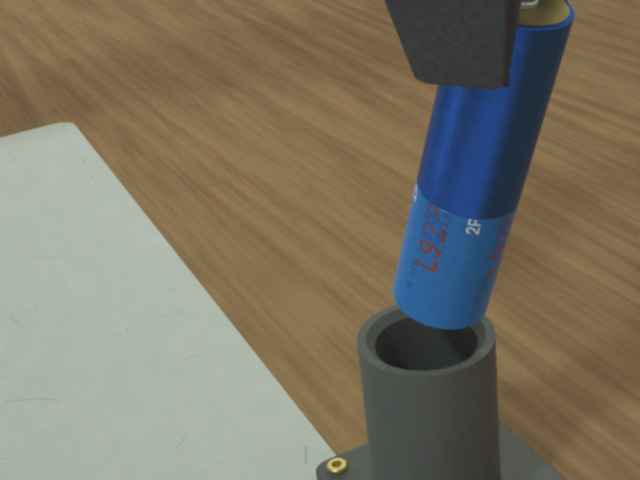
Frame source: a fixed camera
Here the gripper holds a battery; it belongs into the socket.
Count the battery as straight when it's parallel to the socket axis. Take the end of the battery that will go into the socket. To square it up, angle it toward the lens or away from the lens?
Toward the lens
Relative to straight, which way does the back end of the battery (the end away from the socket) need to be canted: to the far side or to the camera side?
Far side
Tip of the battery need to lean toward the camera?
Yes
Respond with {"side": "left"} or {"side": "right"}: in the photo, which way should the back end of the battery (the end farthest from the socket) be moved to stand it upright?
{"side": "left"}
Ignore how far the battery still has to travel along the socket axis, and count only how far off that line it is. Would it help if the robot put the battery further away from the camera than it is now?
Yes
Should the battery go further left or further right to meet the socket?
left
